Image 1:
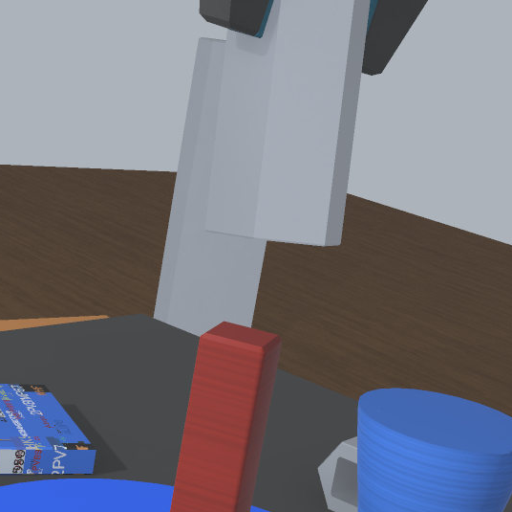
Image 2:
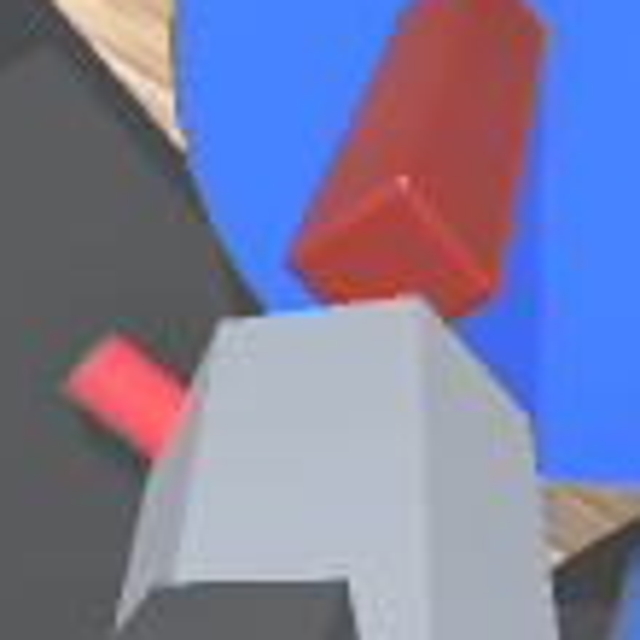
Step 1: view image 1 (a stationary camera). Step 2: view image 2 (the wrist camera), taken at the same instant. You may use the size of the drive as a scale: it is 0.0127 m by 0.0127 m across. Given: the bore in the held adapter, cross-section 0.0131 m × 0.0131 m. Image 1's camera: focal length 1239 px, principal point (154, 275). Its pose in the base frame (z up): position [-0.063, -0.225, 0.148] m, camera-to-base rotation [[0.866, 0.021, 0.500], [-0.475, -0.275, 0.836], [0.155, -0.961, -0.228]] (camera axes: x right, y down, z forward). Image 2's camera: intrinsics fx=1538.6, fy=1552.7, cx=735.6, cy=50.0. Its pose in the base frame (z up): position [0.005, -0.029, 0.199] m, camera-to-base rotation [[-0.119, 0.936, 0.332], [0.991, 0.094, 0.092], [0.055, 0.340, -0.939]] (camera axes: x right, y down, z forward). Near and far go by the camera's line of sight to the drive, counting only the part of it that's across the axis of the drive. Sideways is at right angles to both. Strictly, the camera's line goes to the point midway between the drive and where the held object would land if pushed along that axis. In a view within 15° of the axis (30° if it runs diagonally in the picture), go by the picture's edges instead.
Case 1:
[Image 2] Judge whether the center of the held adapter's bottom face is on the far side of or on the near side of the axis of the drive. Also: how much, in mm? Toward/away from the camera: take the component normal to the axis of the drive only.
3 mm to the far side
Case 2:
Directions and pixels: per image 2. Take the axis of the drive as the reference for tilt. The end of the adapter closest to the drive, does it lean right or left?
It leans left.
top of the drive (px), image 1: (242, 333)
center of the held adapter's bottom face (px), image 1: (273, 238)
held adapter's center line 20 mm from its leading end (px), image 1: (286, 129)
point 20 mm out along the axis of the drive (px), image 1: (261, 228)
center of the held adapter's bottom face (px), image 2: (343, 443)
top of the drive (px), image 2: (387, 278)
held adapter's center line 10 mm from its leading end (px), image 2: (338, 540)
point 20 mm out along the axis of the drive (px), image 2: (340, 421)
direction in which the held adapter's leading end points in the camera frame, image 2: [-0.20, -0.38, 0.90]
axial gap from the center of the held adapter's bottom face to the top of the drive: 18 mm
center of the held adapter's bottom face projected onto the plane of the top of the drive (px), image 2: (385, 311)
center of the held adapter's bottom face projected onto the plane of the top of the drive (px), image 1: (255, 333)
